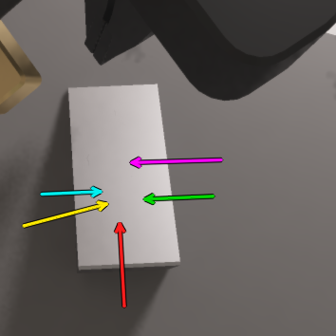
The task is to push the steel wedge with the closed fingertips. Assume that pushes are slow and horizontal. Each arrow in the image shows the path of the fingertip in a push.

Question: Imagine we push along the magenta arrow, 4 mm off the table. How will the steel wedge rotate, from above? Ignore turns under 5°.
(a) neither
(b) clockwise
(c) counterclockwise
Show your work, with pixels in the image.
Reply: The push goes from [221, 159] to [131, 162].
In the image, it goes mostly left.
The center of mass is at [121, 201].
The push's line passes above the center of mass.
Pushing left, above the center of mass, turns it counterclockwise.
Answer: c
